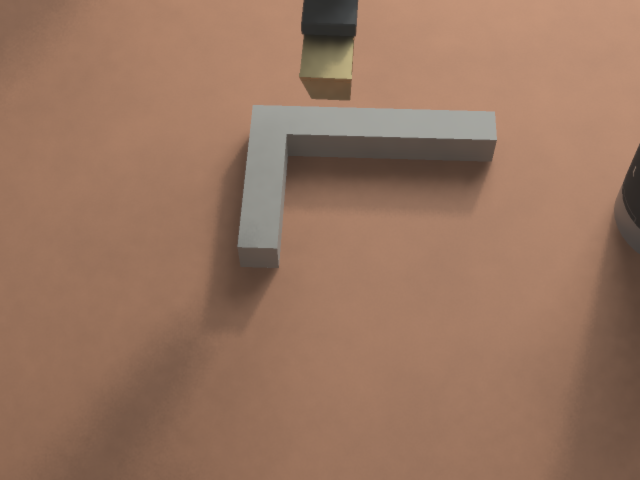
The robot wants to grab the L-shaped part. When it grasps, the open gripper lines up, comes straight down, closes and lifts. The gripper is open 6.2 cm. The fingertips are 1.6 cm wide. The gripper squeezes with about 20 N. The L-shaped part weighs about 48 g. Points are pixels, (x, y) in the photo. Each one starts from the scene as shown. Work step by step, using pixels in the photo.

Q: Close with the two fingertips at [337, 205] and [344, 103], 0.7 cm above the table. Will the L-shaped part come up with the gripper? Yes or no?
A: Way in: clear.
The fingers overlap it by 1.0 cm from their tips.
Width at the pads: 1.6 cm
Once gripped, the pads press on it head-on.
Weight: about 48 g
Center of mass: [335, 155], 1.4 cm horizontally from the middle of where it's gripped
The pads can hold that.
Answer: Yes

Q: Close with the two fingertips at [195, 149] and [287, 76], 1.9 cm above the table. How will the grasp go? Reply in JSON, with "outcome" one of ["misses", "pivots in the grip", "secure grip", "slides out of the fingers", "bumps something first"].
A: Way in: clear.
Between the pads: nothing. They close 0.2 cm short of it.
Answer: {"outcome": "misses"}
